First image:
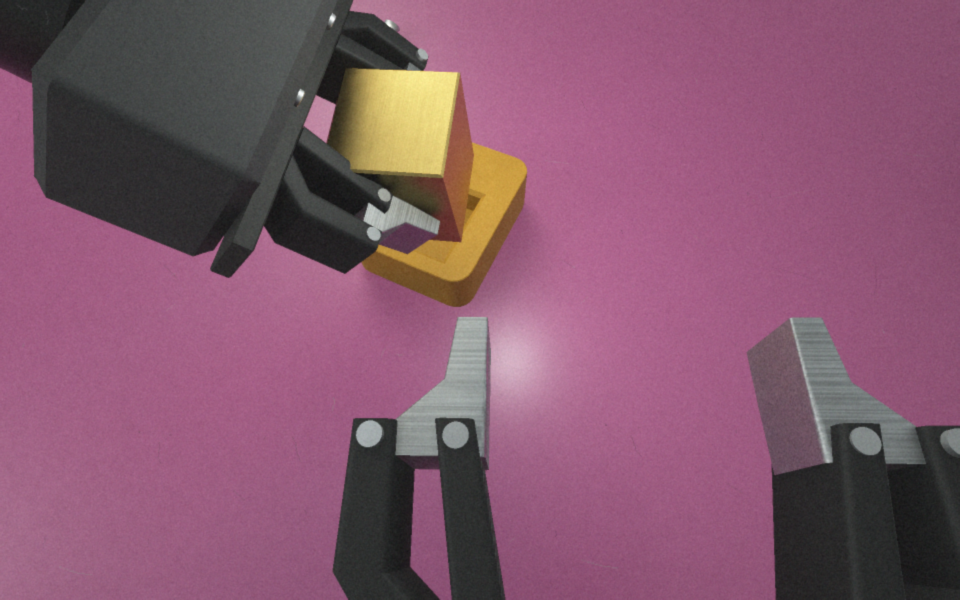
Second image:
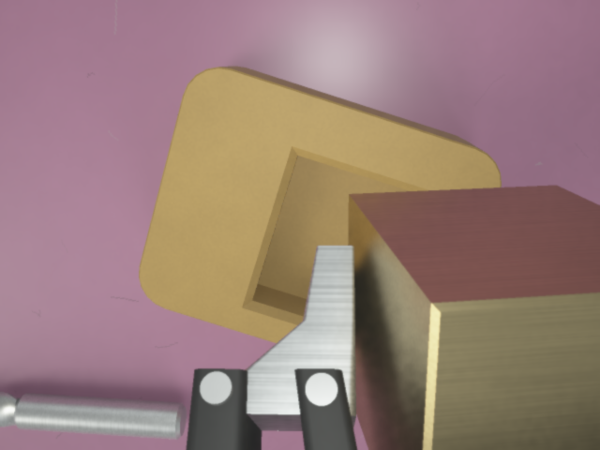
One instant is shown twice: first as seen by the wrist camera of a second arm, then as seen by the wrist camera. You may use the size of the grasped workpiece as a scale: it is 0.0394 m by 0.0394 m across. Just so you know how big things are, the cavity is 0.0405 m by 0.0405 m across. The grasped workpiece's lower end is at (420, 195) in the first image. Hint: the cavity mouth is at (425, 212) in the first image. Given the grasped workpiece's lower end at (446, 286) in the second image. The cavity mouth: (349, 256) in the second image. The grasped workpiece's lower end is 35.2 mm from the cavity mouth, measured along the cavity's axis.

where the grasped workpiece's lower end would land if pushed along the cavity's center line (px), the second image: (421, 236)
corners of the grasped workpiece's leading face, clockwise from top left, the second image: (351, 196), (549, 188), (529, 365), (349, 379)
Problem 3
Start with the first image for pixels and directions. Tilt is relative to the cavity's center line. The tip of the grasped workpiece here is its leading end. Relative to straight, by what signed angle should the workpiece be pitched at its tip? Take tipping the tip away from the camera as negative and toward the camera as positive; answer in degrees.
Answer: +8°
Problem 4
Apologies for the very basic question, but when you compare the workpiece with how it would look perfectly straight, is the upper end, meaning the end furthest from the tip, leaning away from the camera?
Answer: No
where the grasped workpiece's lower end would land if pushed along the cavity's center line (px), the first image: (429, 243)
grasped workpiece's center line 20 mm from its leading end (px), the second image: (488, 335)
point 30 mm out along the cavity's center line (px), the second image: (353, 301)
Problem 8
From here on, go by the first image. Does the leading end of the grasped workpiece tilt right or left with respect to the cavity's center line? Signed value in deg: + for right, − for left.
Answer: 6
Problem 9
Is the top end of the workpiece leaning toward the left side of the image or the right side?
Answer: Left side
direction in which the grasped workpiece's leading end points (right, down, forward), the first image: [0.08, 0.31, 0.95]
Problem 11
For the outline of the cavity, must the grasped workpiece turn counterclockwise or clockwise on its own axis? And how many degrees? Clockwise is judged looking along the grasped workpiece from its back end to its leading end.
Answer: 18° clockwise
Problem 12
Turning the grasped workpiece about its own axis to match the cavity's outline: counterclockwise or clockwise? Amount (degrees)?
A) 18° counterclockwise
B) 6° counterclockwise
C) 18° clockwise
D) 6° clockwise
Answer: C
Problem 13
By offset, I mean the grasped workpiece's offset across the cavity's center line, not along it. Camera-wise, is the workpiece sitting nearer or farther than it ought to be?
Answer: nearer
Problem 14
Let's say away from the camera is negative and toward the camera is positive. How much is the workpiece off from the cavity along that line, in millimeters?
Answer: +18.6 mm
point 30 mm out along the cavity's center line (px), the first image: (417, 169)
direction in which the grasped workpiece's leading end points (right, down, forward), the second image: [-0.12, -0.30, 0.95]
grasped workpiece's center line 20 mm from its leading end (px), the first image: (409, 168)
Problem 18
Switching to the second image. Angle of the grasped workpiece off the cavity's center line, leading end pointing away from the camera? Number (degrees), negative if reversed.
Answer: -5
